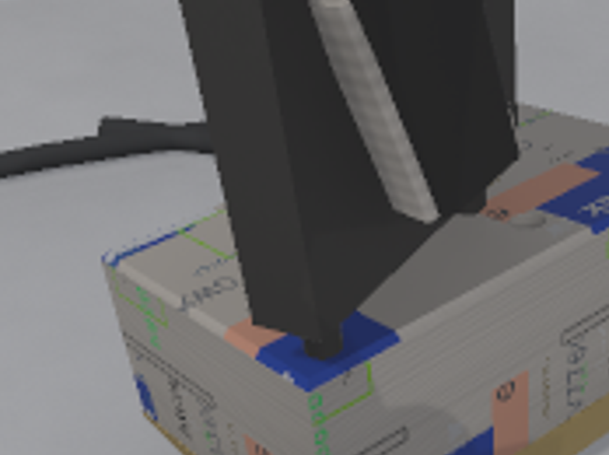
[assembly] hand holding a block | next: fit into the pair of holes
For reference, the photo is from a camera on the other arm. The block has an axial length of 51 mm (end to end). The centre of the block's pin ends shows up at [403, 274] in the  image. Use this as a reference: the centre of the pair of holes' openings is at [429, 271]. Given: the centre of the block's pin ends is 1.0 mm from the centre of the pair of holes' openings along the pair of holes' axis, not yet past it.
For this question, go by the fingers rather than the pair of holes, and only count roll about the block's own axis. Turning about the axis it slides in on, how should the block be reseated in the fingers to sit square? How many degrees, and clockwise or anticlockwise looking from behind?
20 degrees clockwise
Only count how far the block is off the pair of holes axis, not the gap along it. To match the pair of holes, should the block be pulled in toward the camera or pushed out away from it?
Pushed out
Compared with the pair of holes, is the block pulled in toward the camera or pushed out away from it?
Pulled in
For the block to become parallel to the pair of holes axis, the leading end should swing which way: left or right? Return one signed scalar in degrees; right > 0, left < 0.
-1
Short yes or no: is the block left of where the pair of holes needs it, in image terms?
Yes
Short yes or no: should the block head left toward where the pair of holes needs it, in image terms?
No
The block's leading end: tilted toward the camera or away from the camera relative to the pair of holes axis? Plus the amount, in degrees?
away, 2°
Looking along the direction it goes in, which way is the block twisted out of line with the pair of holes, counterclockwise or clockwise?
It's twisted 18° counterclockwise out of line.
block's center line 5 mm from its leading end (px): [399, 242]
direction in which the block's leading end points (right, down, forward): [0.16, 0.77, 0.62]
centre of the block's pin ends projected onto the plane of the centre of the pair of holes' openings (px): [403, 280]
